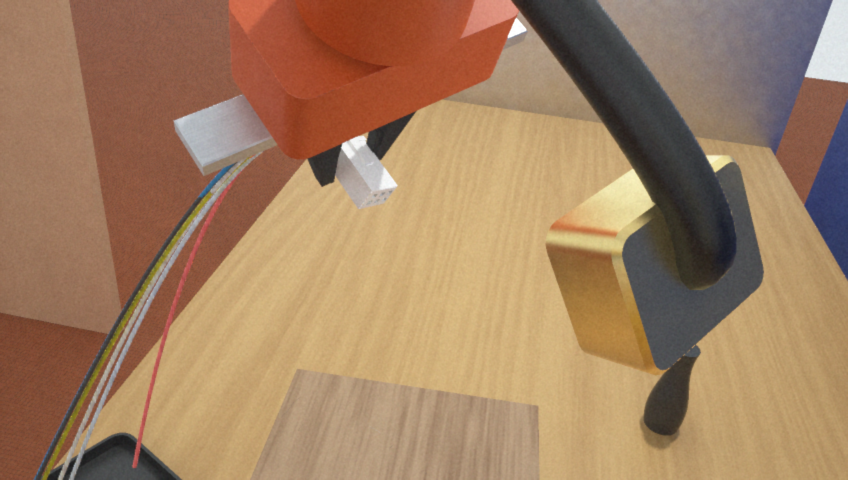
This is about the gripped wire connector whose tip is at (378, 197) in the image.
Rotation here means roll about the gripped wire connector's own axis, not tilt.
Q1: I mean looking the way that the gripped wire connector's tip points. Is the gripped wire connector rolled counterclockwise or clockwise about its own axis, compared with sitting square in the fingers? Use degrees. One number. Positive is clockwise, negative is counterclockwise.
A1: -26

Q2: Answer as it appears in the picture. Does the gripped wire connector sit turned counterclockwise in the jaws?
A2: no

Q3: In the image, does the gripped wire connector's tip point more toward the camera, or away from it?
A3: toward

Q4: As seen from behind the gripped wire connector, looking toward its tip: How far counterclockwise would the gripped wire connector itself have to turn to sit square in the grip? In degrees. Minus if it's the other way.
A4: -26
